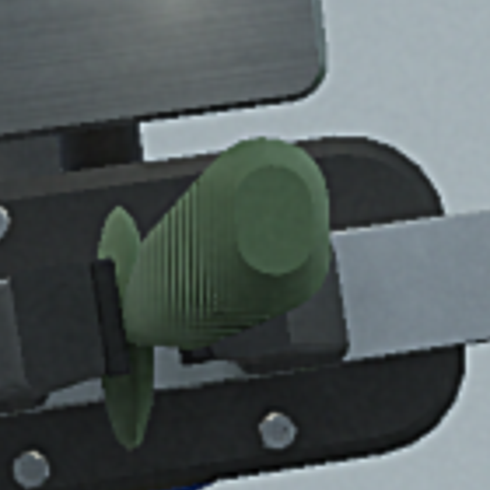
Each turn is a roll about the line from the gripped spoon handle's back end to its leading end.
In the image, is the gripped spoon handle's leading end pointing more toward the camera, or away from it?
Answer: toward
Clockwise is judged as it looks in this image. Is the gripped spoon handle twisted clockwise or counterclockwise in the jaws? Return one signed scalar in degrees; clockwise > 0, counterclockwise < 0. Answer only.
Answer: 6
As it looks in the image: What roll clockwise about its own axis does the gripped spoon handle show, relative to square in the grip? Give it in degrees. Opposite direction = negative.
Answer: 6
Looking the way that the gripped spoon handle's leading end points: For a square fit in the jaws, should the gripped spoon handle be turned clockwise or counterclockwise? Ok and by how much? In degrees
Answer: 6° clockwise
